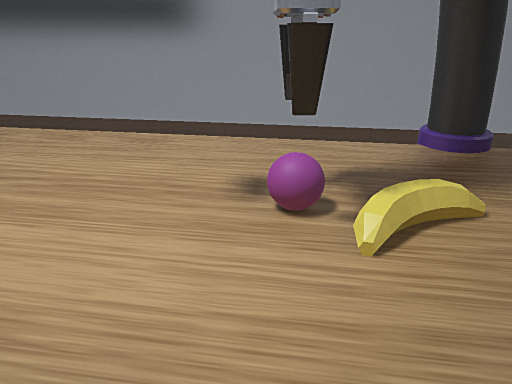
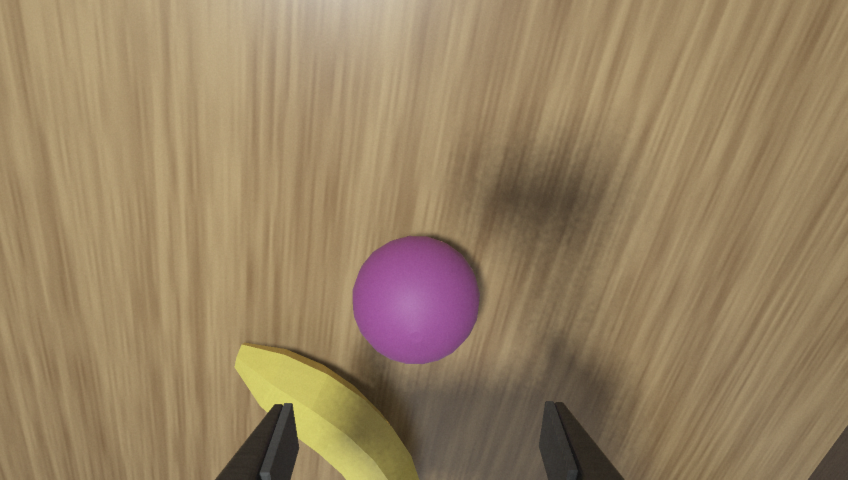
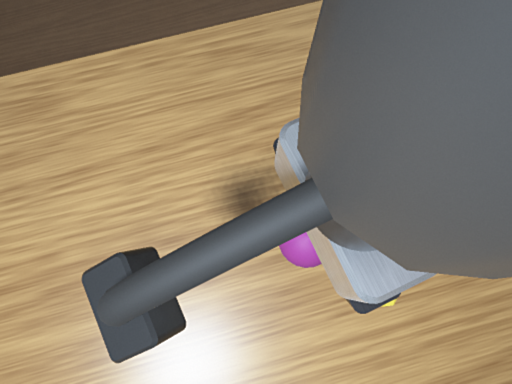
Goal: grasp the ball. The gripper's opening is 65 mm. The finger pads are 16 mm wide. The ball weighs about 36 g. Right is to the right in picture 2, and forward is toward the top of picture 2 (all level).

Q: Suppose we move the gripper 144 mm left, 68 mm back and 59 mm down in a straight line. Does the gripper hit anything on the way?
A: No
